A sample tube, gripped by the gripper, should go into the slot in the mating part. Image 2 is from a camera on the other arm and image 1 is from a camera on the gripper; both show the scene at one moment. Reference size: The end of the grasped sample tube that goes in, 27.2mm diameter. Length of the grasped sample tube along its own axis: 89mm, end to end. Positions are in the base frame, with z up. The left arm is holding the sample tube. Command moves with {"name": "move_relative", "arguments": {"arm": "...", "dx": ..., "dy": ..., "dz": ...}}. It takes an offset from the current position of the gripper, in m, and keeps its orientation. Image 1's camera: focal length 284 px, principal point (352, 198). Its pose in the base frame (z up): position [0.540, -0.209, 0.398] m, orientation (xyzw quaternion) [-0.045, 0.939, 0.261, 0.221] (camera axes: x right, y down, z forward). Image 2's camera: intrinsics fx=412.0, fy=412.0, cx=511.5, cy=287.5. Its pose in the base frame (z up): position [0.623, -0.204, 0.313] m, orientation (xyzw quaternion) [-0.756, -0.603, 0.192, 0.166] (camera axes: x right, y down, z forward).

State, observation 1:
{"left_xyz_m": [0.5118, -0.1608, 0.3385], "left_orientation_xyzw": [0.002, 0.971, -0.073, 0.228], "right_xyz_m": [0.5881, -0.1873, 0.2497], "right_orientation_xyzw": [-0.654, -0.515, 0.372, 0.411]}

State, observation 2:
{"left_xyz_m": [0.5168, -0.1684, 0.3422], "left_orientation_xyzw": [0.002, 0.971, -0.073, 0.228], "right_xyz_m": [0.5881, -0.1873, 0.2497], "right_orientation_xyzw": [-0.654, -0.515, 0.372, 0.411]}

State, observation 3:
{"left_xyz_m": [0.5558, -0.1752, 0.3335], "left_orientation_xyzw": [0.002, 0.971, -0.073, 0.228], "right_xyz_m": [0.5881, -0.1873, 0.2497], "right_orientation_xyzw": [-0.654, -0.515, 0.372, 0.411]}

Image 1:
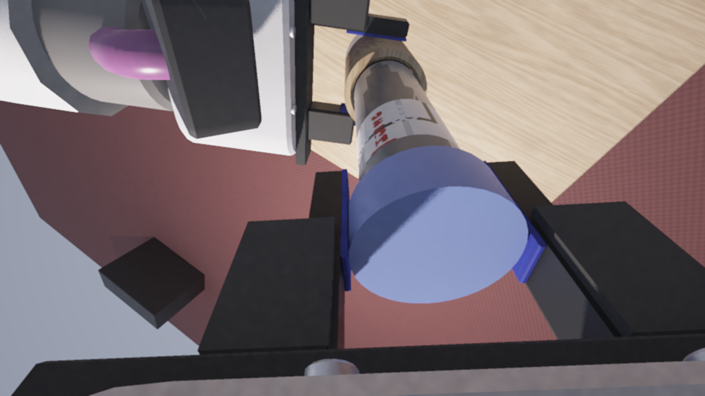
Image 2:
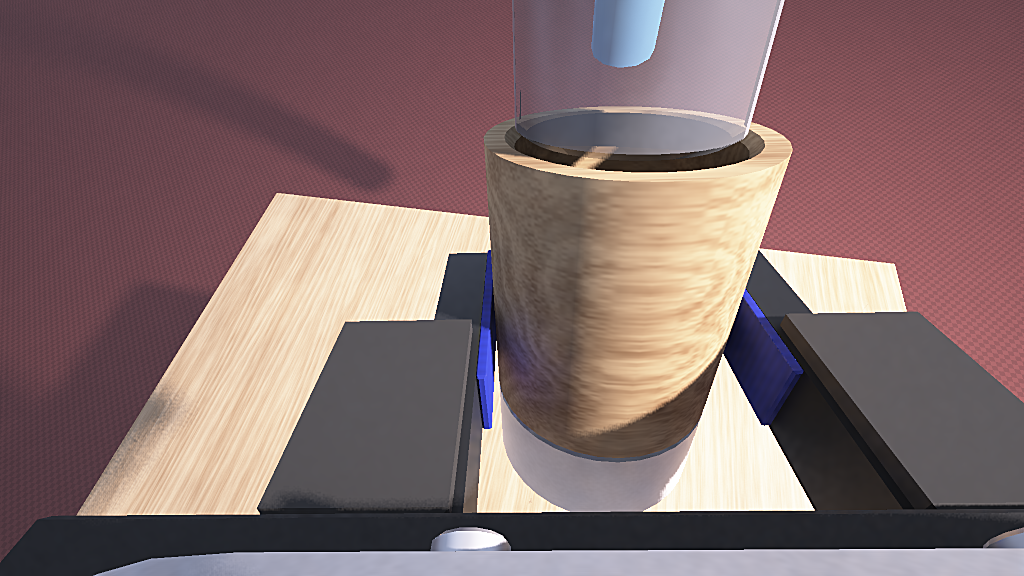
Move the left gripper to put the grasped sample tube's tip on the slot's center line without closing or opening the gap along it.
{"name": "move_relative", "arguments": {"arm": "left", "dx": 0.0000, "dy": 0.0004, "dz": 0.0000}}

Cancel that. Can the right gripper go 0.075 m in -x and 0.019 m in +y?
{"name": "move_relative", "arguments": {"arm": "right", "dx": -0.0750, "dy": 0.0190, "dz": 0.0000}}

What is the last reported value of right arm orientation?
[-0.654, -0.515, 0.372, 0.411]
